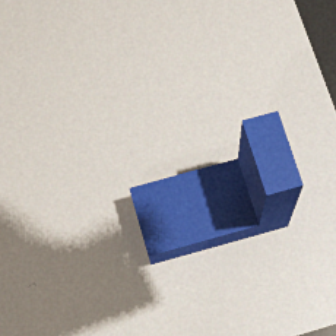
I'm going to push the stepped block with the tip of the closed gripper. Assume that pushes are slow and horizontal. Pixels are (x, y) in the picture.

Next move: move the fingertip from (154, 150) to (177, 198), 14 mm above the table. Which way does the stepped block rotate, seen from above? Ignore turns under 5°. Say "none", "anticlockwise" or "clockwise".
anticlockwise
